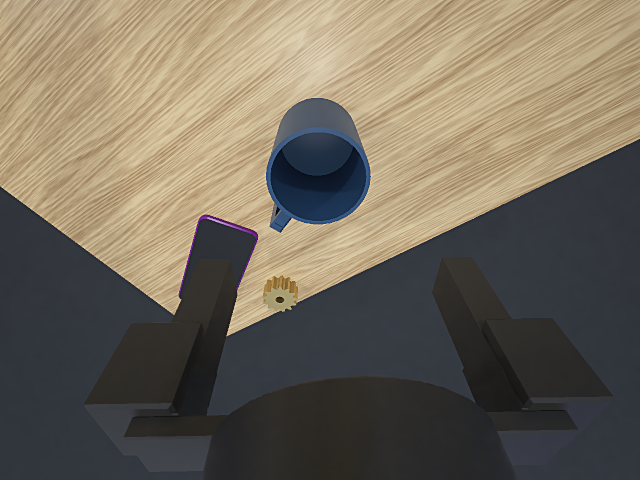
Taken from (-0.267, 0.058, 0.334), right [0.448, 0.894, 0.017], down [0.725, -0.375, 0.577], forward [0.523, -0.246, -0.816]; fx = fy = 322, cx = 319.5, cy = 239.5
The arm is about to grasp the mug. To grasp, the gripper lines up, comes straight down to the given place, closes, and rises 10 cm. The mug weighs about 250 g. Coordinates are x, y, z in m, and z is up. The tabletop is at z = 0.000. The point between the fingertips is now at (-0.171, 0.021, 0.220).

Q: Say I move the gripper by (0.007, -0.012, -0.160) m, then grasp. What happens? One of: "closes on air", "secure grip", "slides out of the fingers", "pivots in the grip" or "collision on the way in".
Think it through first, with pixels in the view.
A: Open fingertips: (263, 167) and (369, 167)
Their height above the table: 0.060 m
Way in: clear.
The fingers overlap it by 0.039 m from their tips.
Width at the pads: 0.082 m
Once gripped, the pads press on it head-on.
Weight: about 250 g
Center of mass: (313, 159), 0.004 m horizontally from the middle of where it's gripped
The pads can hold that.
Answer: secure grip
